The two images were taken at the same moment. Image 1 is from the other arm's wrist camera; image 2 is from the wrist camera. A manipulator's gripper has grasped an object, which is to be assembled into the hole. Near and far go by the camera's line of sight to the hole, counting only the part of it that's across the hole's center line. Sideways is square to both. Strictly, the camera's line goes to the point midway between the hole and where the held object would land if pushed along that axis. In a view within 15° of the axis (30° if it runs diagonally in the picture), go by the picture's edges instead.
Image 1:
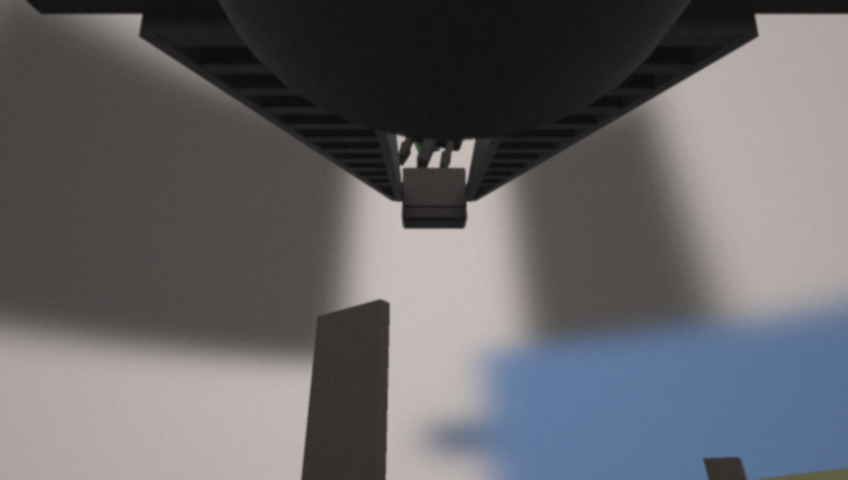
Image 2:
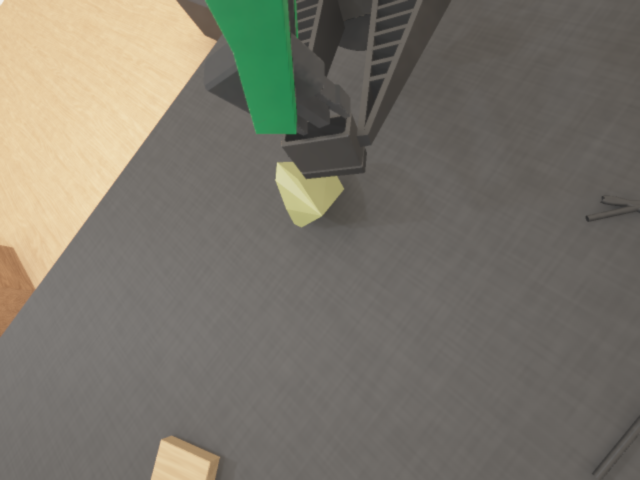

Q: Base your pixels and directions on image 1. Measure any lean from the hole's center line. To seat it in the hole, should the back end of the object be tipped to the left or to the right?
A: left
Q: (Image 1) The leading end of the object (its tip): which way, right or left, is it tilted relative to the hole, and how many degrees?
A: Left, 16°
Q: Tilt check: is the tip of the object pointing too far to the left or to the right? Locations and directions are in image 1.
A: left
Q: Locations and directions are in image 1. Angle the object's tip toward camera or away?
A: away
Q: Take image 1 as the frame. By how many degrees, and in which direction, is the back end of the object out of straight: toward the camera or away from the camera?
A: 14°, away from the camera
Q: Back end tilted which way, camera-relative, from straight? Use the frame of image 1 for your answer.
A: Away from the camera.
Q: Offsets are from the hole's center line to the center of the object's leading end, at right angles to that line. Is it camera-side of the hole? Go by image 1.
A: Yes.
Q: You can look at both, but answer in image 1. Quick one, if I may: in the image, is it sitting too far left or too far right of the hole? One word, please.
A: left
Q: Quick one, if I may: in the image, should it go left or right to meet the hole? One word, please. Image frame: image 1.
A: right
